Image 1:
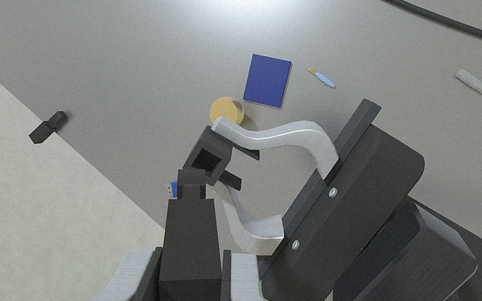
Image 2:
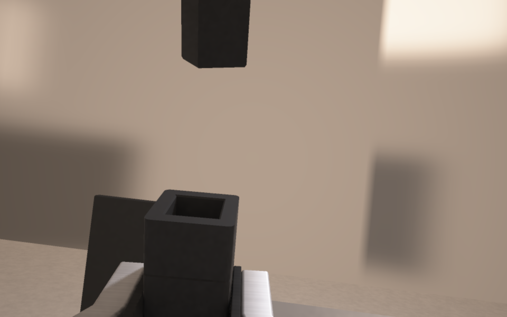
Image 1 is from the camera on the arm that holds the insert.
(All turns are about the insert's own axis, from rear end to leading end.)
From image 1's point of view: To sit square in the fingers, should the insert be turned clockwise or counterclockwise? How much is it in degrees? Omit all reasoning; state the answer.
0 degrees

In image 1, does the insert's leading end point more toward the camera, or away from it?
Away
